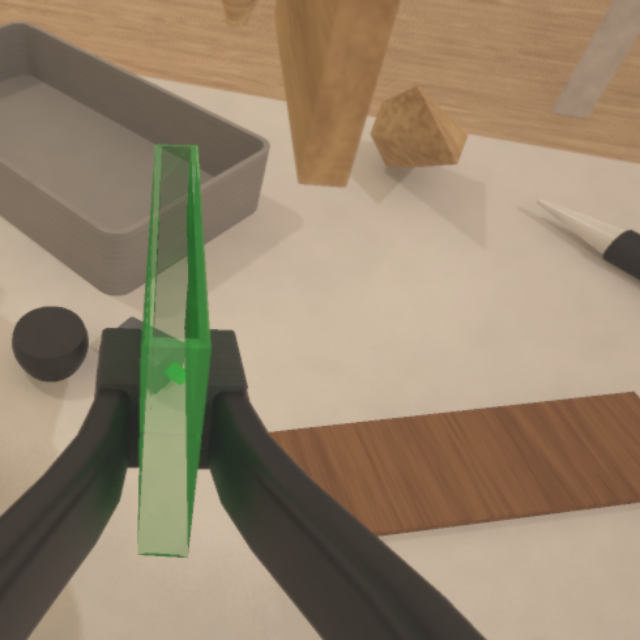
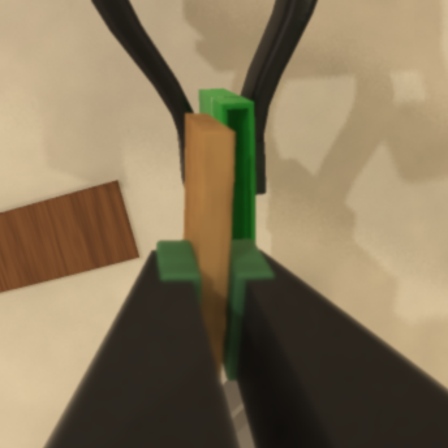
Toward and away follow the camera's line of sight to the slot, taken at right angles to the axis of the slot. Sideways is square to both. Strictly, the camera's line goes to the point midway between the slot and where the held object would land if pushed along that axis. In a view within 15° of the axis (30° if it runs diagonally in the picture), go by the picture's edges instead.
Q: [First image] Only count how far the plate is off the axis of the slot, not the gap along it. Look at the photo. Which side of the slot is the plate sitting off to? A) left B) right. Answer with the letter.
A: B
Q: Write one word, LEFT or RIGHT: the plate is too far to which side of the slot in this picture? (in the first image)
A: RIGHT
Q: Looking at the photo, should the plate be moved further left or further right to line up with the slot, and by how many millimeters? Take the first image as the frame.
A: Further left, 15 mm
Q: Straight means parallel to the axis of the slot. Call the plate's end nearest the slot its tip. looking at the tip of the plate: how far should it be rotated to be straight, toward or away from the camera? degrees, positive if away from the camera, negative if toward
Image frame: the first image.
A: -3°
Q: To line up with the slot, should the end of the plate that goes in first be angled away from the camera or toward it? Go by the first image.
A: toward
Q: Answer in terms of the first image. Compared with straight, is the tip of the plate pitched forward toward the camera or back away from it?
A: The tip is pitched back away from the camera.
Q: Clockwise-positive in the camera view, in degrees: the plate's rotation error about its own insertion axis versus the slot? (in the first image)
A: 4°
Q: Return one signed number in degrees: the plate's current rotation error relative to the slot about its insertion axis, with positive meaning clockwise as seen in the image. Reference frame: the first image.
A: 4
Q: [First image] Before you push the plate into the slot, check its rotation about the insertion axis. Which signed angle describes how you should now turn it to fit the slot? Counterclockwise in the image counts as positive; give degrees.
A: +4°
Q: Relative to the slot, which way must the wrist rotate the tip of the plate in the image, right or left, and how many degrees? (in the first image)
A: Right, 2 degrees
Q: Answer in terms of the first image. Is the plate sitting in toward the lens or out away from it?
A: in
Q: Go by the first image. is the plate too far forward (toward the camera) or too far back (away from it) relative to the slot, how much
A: too far forward, 1 mm
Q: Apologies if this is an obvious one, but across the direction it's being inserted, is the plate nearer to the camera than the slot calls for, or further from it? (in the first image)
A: nearer
